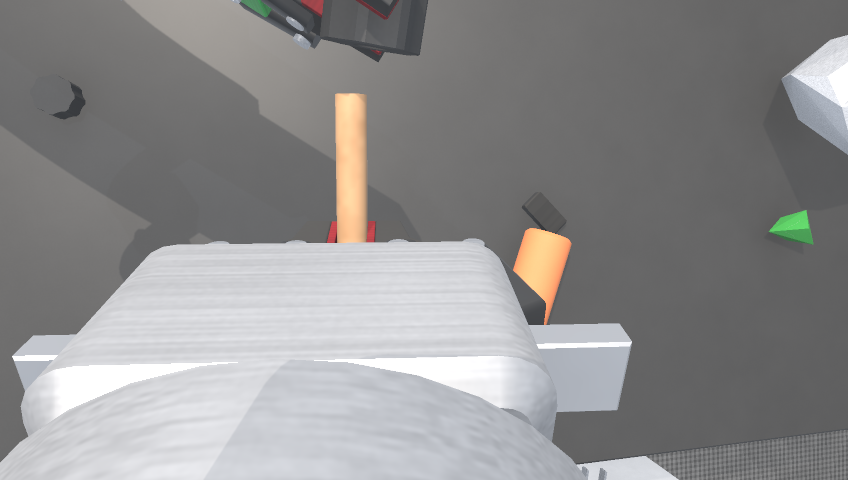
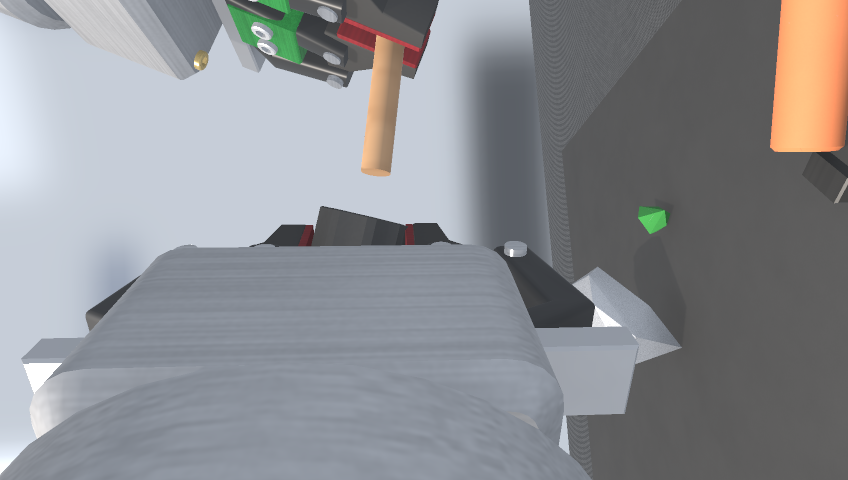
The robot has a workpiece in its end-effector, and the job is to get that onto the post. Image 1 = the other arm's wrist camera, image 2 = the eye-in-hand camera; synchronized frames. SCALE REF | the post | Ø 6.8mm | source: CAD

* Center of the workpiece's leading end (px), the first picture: (369, 47)
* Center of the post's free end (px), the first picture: (351, 94)
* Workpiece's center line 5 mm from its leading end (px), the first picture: (373, 22)
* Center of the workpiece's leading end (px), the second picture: (365, 216)
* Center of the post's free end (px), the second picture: (375, 172)
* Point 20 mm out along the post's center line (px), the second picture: (365, 260)
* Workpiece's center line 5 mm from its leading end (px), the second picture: (360, 237)
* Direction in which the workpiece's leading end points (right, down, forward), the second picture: [0.23, -0.97, 0.00]
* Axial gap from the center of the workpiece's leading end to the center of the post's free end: 10 mm
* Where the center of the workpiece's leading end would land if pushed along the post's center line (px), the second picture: (370, 176)
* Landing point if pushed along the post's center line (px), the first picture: (369, 94)
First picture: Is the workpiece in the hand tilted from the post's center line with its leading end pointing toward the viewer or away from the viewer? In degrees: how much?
7° away
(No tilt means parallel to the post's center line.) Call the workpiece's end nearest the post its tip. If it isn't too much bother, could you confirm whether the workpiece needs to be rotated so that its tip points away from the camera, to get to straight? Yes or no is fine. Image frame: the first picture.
No
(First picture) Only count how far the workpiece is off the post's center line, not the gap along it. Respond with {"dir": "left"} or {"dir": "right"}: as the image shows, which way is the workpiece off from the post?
{"dir": "right"}
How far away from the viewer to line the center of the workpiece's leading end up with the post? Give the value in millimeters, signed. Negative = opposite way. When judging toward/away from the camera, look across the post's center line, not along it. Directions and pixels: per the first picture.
1
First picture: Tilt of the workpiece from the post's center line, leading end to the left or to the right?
Left
